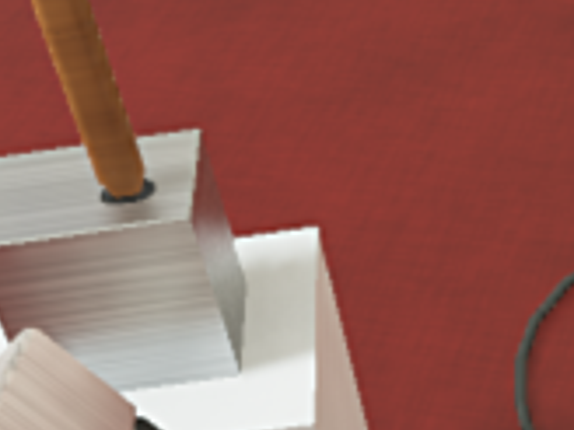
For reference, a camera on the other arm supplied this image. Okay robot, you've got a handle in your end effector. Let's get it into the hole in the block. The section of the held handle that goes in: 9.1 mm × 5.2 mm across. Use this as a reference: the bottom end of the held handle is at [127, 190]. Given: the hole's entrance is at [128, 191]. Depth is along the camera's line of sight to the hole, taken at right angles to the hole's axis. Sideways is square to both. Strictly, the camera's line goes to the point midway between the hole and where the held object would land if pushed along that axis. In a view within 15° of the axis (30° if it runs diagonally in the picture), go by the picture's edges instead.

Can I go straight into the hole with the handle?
Yes. It's lined up and straight, so push it straight in.
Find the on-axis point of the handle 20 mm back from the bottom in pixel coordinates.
[97, 105]
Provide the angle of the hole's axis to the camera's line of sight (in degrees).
52.9
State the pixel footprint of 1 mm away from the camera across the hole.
3.3
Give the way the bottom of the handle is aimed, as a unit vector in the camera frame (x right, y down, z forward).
[0.12, 0.78, 0.61]
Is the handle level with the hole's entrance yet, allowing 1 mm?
Yes
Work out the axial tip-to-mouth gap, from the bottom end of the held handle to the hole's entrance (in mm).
0.2
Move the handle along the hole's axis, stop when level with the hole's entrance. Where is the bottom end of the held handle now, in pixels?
[127, 191]
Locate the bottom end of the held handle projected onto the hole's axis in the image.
[127, 191]
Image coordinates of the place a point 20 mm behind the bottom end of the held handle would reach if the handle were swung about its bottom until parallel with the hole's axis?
[97, 105]
